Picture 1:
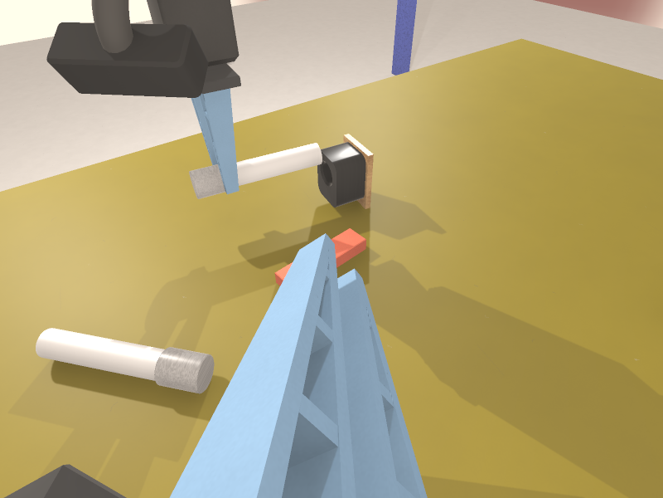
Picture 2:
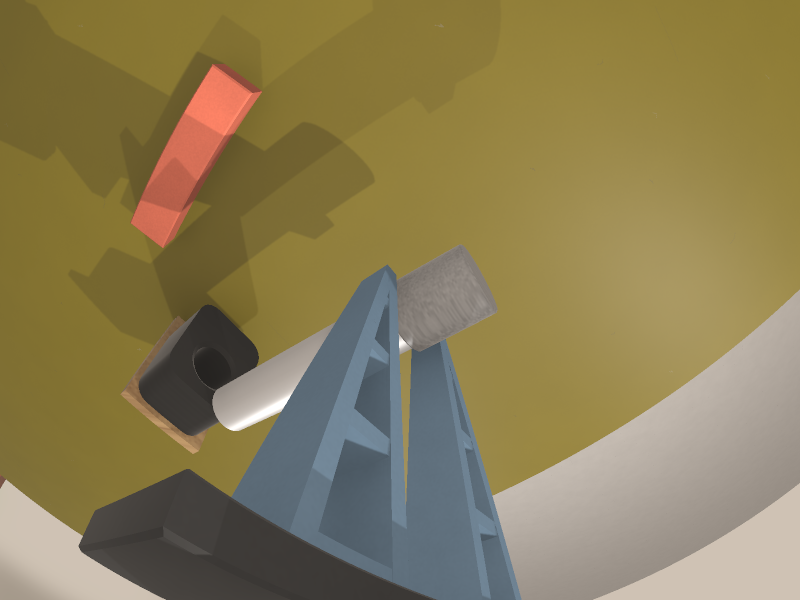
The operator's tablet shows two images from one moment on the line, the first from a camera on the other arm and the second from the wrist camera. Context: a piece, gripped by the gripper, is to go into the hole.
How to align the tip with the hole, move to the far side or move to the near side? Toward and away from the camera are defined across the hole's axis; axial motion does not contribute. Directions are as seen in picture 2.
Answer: Far side
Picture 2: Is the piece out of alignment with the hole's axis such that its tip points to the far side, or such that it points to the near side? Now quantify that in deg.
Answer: Near side, 1°
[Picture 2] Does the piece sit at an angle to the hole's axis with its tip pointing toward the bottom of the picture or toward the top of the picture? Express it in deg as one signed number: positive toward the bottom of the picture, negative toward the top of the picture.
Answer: -2
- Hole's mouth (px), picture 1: (326, 173)
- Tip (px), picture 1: (317, 153)
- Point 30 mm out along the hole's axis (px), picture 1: (292, 183)
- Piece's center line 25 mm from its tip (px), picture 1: (289, 161)
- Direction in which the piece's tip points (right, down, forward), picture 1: [0.90, -0.30, 0.31]
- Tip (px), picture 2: (230, 408)
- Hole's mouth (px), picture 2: (215, 366)
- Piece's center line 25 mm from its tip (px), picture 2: (276, 385)
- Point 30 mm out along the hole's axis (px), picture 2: (265, 331)
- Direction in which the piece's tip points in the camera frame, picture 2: [-0.84, 0.47, 0.28]
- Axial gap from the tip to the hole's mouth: 0.5 mm
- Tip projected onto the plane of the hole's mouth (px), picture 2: (230, 409)
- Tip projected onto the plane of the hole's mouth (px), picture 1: (318, 153)
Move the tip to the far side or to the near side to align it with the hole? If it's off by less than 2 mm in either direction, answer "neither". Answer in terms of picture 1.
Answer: Near side
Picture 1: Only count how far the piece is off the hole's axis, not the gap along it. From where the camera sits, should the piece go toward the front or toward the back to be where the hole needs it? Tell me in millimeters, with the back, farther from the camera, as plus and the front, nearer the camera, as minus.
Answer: -4.1 mm
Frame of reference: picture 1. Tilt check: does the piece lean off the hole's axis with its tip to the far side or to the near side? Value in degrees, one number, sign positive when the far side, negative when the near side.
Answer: -2
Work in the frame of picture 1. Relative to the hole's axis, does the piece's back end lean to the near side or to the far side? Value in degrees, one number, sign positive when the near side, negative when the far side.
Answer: -2
